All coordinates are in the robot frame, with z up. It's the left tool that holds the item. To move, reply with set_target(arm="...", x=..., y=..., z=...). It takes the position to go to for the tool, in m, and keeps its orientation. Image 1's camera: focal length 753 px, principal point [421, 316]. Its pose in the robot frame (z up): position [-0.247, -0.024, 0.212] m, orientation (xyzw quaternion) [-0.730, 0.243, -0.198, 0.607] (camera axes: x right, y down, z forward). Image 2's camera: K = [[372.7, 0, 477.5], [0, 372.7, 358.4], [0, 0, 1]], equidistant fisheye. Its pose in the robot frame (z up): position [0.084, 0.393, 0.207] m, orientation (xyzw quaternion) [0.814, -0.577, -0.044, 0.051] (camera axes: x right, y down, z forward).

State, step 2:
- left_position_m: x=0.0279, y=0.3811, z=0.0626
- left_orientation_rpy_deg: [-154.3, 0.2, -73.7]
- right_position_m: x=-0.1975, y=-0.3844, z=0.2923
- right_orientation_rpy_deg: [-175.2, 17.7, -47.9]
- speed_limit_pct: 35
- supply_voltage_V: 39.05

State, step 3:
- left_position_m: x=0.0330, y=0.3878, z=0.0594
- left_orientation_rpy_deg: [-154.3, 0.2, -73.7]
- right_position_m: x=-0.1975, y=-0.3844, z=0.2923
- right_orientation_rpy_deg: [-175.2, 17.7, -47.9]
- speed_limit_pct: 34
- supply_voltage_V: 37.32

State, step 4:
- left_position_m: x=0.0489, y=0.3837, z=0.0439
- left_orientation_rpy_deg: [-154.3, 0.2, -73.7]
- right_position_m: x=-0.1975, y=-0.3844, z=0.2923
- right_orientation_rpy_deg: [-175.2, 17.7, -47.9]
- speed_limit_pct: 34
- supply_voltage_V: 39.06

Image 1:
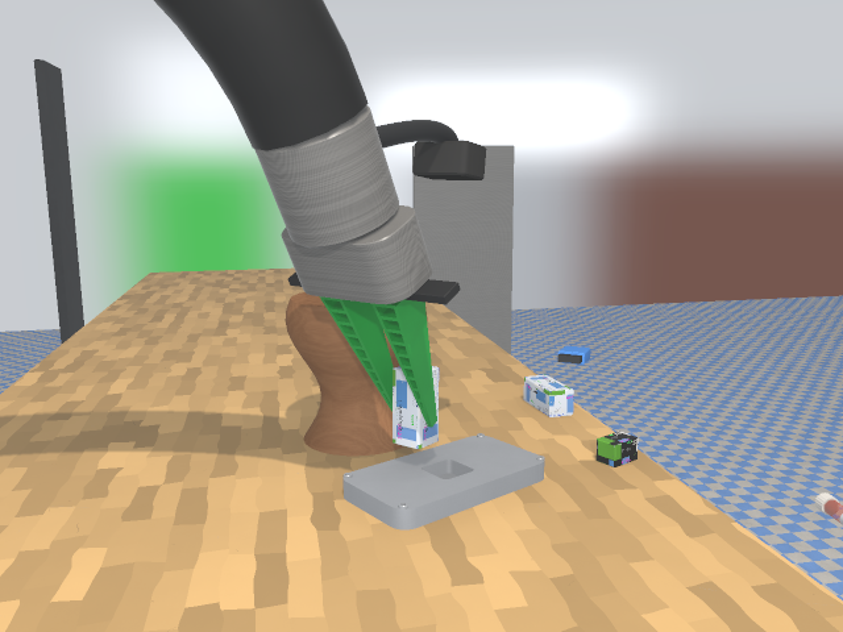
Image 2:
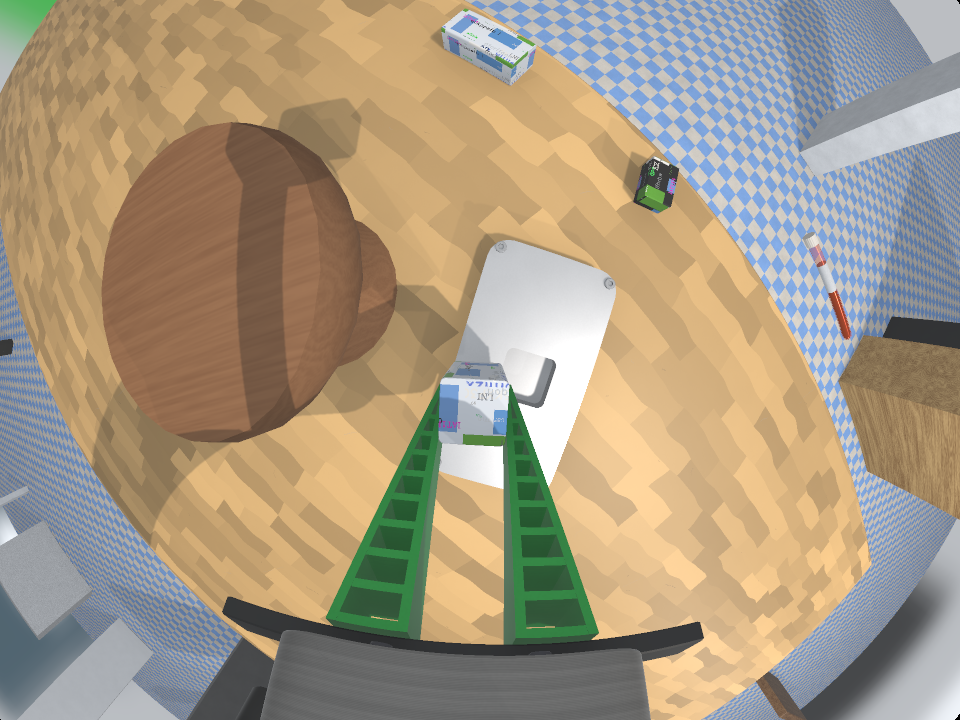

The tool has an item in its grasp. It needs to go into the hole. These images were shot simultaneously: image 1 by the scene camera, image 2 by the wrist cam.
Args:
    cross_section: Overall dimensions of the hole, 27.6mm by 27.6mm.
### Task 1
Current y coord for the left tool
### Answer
0.3837

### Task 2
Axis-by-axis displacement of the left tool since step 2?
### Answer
x=0.0210, y=0.0026, z=-0.0187

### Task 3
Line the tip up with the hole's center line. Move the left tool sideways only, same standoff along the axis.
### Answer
set_target(arm="left", x=0.0584, y=0.3597, z=0.0439)

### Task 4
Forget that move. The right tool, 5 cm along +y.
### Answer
set_target(arm="right", x=-0.1975, y=-0.3344, z=0.2923)
